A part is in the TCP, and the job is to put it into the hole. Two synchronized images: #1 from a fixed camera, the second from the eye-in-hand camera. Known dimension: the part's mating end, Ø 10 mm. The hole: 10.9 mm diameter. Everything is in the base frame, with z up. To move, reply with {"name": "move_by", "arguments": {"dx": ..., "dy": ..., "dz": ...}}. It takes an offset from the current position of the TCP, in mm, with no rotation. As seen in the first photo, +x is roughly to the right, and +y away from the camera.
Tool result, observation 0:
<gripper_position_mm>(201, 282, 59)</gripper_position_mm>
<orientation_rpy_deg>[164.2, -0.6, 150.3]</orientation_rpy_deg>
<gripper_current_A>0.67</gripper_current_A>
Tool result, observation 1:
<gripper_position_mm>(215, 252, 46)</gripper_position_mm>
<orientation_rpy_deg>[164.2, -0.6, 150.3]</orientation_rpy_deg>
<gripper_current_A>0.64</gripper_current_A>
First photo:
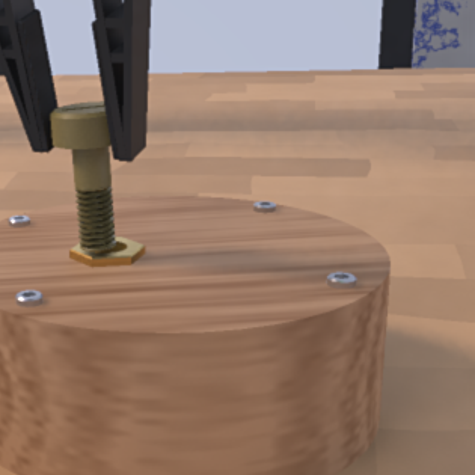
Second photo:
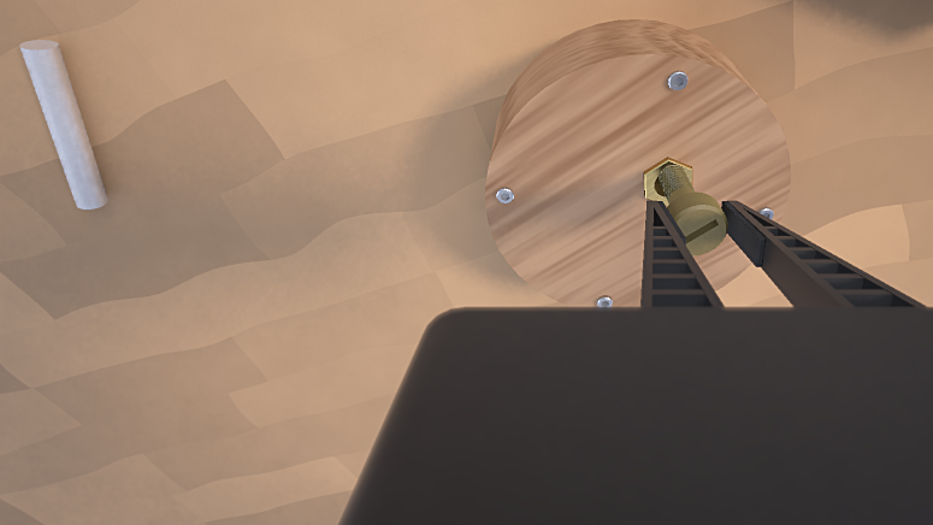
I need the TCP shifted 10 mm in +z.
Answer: {"name": "move_by", "arguments": {"dx": 0, "dy": 0, "dz": 10}}
